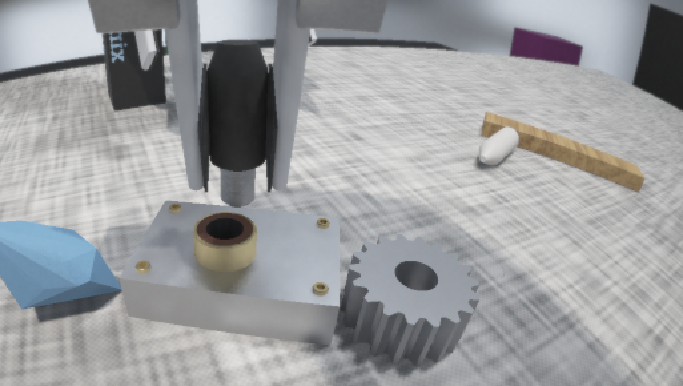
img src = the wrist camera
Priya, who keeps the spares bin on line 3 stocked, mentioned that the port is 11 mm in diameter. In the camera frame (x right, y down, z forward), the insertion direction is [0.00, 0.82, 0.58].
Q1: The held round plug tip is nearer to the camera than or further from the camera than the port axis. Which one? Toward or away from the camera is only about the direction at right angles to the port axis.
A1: further

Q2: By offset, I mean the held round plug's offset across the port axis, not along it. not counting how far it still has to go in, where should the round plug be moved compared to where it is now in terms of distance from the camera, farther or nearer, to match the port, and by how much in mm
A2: nearer, 8 mm

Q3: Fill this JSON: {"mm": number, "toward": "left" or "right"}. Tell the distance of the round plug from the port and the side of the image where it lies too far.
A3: {"mm": 4, "toward": "right"}

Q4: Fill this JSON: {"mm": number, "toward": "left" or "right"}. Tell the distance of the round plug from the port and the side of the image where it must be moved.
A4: {"mm": 4, "toward": "left"}

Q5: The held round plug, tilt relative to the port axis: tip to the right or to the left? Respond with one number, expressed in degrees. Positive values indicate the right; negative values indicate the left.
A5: 0
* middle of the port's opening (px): (224, 228)
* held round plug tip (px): (237, 201)
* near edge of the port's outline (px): (224, 239)
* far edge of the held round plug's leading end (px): (237, 195)
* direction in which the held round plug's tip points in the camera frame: [0.00, 0.83, 0.56]
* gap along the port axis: 0.4 cm
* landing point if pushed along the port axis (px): (237, 212)
